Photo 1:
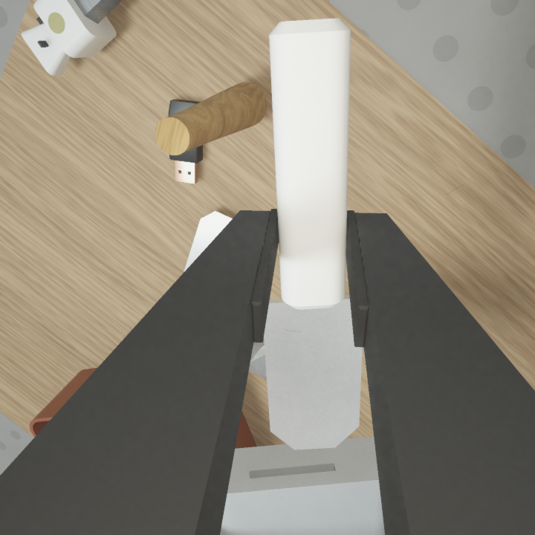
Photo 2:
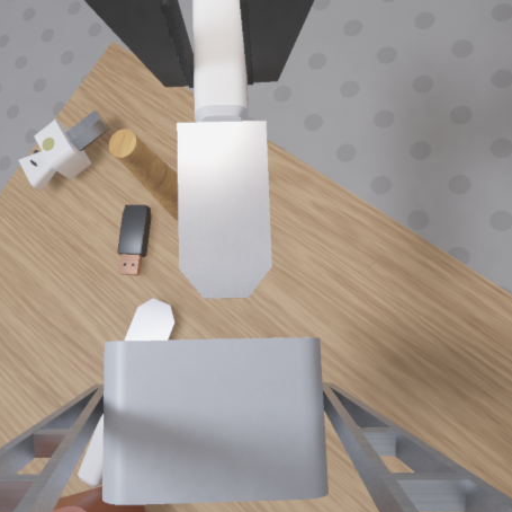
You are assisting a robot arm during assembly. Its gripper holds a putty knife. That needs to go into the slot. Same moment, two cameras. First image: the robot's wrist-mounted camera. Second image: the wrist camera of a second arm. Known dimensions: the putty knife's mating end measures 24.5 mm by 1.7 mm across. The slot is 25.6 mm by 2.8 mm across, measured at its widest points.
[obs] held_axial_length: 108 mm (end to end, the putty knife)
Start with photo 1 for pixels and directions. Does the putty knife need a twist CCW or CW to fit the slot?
It needs a 3° twist CCW.
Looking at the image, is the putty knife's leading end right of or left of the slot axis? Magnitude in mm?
6.7 mm right
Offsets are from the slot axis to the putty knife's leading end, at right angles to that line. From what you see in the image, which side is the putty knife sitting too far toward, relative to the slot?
The right
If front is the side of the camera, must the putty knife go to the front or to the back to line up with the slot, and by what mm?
To the back, 1.2 mm.
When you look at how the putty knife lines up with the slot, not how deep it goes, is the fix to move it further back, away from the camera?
Yes
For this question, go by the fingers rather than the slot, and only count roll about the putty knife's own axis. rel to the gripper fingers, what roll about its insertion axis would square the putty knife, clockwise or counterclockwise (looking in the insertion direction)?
clockwise
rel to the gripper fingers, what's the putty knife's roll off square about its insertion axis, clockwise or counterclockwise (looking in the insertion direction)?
counterclockwise
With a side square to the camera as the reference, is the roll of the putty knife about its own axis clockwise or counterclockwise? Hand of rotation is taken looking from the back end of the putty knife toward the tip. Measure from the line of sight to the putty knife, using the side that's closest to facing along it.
counterclockwise
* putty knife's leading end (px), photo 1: (314,447)
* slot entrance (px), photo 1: (292,470)
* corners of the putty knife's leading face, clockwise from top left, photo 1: (294,447), (334,445), (335,447), (294,449)
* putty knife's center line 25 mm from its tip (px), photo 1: (313,378)
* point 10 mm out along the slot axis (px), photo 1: (291,446)
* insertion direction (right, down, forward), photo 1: [0.05, 0.89, 0.44]
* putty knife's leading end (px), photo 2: (226,298)
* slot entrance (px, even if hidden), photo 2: (201,340)
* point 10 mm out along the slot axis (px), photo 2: (201,302)
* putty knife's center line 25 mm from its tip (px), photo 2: (223,206)
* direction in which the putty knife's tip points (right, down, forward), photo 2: [0.02, 0.99, -0.16]
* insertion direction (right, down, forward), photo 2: [0.02, 0.99, -0.16]
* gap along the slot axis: 10.8 mm
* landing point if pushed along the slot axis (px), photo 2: (227,339)
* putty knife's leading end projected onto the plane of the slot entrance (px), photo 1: (314,474)
